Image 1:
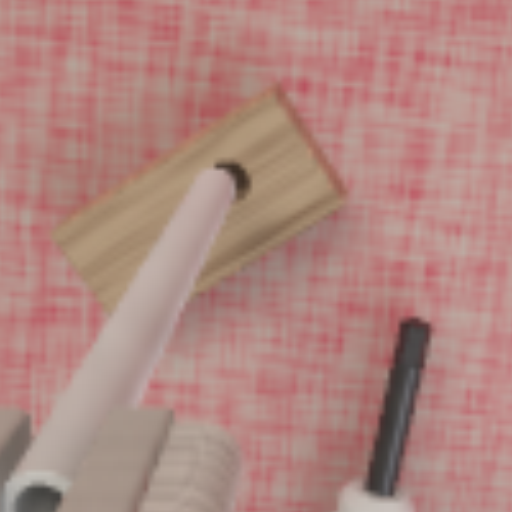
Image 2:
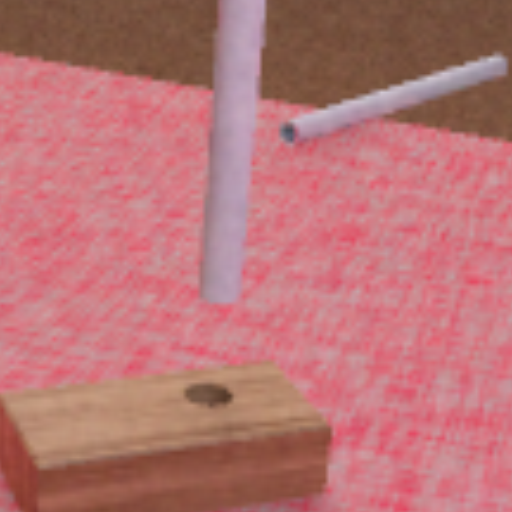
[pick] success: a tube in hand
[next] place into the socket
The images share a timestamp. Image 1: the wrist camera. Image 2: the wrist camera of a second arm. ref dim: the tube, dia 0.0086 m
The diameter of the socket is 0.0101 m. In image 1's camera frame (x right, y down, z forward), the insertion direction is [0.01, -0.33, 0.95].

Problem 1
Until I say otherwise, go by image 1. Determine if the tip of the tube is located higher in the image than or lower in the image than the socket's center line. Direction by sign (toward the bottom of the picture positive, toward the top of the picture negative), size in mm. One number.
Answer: -3.9
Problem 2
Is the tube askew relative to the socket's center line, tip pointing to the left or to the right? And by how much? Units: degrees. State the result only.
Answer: 0 deg
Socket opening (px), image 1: (227,183)
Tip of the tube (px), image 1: (215,187)
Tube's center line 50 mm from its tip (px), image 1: (177,257)
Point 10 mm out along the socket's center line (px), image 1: (221,194)
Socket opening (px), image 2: (208,394)
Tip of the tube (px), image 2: (219,295)
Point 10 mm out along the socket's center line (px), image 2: (211,351)
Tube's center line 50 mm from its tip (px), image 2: (238,53)
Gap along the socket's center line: 20.8 mm
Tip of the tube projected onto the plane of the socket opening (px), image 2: (212,385)
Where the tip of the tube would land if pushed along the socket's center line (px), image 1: (226,166)
